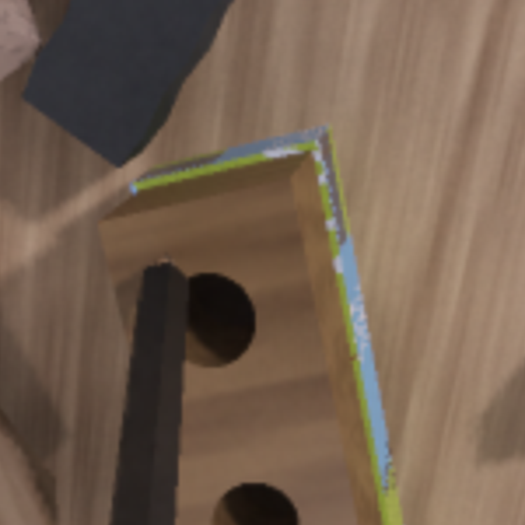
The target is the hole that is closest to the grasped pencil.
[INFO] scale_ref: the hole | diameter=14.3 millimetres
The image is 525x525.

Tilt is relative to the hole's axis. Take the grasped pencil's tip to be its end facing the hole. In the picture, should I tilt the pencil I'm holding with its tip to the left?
No
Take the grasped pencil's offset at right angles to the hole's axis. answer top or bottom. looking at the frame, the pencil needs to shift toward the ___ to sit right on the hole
bottom
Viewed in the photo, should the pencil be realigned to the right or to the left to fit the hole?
Right
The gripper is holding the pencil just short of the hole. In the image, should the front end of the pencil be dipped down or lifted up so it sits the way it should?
down
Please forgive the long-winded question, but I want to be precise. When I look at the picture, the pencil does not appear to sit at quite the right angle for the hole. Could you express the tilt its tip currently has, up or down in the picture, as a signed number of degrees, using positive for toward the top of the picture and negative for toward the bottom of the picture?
+9°
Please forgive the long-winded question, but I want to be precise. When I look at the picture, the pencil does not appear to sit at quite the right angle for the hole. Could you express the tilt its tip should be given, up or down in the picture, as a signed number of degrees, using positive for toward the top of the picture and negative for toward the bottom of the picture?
-9°
